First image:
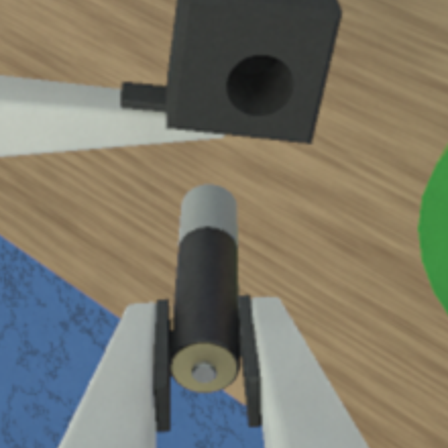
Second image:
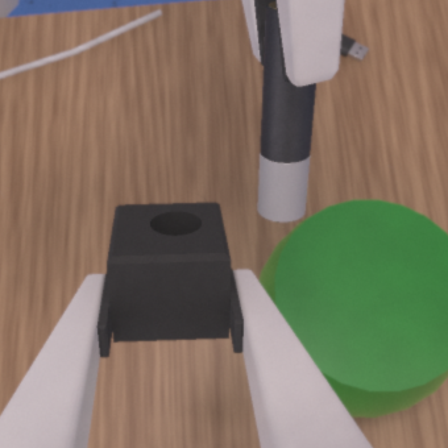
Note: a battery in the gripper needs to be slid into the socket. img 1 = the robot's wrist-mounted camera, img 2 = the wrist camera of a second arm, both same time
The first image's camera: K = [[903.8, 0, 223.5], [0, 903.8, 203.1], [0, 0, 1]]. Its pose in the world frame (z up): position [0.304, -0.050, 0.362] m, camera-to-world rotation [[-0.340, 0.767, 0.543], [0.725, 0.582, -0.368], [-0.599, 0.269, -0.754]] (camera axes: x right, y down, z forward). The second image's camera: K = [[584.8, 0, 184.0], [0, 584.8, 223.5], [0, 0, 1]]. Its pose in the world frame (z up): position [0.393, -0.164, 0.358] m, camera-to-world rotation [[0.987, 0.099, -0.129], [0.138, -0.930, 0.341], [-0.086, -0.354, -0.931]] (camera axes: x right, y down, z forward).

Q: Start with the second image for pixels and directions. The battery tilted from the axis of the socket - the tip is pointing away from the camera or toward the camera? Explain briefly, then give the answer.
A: Tip at (281, 211)
20 mm back along its center line: (286, 126)
If it were straight, that would be at (287, 125)
The difference has a component of 1.7 px toward the camera
At about 1.58 px/mm, that's 1.7 / 1.58 = 1.1 mm
Its back end leans asin(1.1 / 20) = 3° that way, so its tip points away from the camera
Answer: Away

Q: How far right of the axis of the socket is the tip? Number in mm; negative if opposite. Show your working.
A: Tip at (281, 211), socket at (176, 223)
Gap along the axis ≈ 5.3 mm
Pushed straight in, it lands at (279, 232)
Its miss has a component of 103.9 px right
Scale that way ≈ 4.33 px/mm
Offset = 103.9 / 4.33 = 24.0 mm
Answer: 24.0

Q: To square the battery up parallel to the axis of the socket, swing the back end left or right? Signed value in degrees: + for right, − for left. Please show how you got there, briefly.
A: Tip at (281, 211)
20 mm back along its center line: (286, 126)
If it were straight, that would be at (287, 125)
The difference has a component of 1.1 px left
At about 4.89 px/mm, that's 1.1 / 4.89 = 0.2 mm
Its back end leans asin(0.2 / 20) = 1° that way, so its tip points right
Answer: 1

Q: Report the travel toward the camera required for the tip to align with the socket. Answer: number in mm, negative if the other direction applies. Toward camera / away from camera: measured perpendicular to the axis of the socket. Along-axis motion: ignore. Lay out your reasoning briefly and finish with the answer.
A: The second image: tip at (281, 211), socket at (176, 223)
The first image: tip at (209, 207), socket at (260, 86)
Let g be the gap along the axis, d the offset away from the second image's camera, and s the offset to the right in the second image
s ≈ 24.0 mm
In the second image it looks 2.0 mm out along the axis: 0.89 g + 0.46 d - 0.05 s = 2.0
In the first image it looks -13.3 mm across the axis (right is positive): 0.9 d - 0.43 s = -13.3
Solving: g = 5.3 mm, d = -3.3 mm
Answer: -3.3

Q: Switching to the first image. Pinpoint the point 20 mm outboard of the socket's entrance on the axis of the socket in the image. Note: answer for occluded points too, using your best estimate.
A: (269, 141)

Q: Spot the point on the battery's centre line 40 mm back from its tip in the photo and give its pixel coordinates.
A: (204, 350)

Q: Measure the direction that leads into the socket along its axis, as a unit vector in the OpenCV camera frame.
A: [-0.05, -0.55, 0.83]

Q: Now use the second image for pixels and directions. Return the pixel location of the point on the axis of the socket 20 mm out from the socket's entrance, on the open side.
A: (174, 142)

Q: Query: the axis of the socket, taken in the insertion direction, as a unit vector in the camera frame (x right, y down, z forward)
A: [0.01, 0.89, 0.47]

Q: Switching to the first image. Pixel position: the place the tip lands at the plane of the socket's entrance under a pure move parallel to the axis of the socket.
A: (208, 191)

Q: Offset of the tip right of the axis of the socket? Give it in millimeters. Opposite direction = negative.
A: -11.7

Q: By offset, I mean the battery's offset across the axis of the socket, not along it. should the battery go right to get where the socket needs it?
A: yes
